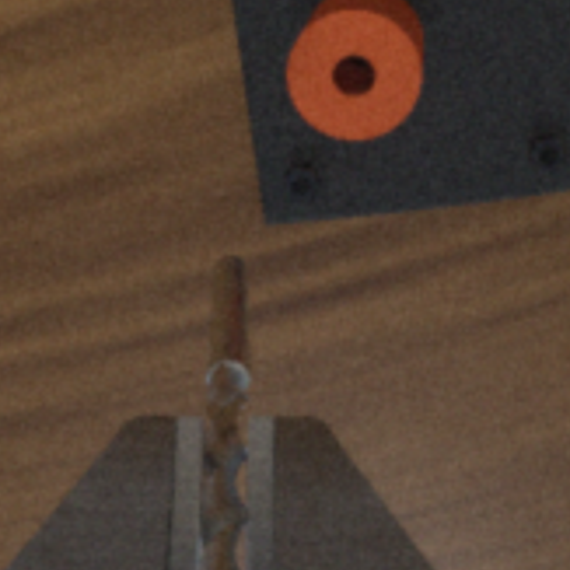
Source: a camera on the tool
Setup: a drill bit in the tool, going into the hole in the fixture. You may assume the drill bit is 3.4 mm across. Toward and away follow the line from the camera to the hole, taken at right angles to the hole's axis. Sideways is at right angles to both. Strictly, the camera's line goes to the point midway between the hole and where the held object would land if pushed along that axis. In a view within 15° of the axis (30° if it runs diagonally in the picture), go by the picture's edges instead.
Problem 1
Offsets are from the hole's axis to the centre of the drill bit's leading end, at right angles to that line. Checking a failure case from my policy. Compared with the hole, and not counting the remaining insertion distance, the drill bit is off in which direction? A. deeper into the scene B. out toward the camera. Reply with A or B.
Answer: A

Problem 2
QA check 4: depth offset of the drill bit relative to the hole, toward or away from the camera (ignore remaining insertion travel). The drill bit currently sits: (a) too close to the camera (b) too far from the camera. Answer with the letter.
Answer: b

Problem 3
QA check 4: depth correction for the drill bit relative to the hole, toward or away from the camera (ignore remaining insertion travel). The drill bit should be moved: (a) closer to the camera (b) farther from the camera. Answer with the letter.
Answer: a

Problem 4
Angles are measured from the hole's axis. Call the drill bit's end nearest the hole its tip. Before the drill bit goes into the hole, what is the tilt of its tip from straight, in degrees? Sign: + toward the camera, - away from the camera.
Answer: -5.2°

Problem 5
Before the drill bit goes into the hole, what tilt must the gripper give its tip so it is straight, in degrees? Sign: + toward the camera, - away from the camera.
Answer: +5.2°

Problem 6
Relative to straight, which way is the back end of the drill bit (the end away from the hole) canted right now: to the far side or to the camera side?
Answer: Camera side

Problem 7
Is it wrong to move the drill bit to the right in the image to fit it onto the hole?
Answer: No

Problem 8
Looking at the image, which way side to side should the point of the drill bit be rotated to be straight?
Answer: Right
